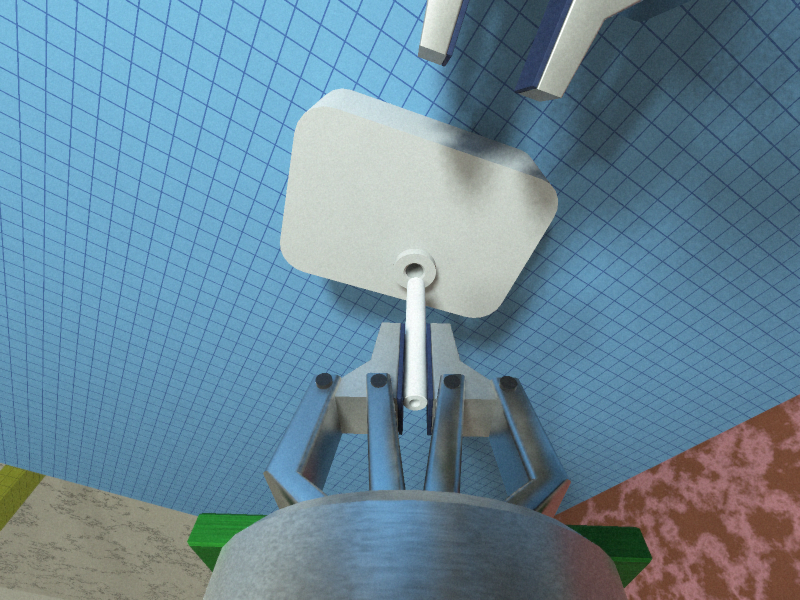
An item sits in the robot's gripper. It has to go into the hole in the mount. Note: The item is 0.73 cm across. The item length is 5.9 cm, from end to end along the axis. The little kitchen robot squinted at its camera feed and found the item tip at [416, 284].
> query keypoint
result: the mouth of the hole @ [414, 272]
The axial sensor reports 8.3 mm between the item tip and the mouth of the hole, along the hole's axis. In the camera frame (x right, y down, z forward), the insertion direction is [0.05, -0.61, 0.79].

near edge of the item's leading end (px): [416, 277]
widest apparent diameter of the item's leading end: 18 px
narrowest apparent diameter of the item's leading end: 14 px
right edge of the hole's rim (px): [423, 272]
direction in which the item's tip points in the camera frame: [0.04, -0.60, 0.80]
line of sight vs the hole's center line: 33°
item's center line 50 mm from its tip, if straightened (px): [414, 378]
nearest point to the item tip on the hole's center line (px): [414, 283]
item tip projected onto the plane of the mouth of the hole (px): [416, 273]

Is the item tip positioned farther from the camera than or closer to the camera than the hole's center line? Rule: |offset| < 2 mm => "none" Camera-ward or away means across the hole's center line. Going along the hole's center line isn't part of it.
none

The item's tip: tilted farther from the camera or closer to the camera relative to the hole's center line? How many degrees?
0°

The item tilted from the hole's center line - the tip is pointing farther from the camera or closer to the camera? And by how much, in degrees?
0°
